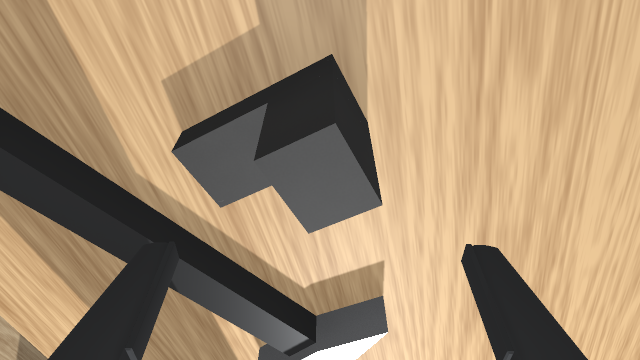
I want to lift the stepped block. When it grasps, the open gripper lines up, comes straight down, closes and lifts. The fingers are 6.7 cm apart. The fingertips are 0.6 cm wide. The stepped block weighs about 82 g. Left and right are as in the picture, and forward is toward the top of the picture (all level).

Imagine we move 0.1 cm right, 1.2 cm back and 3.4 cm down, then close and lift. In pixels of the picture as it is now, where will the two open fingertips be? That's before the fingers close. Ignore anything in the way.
[219, 198] and [430, 200]

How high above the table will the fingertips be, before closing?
6.5 cm

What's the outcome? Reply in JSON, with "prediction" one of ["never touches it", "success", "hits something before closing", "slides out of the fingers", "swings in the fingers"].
{"prediction": "never touches it"}
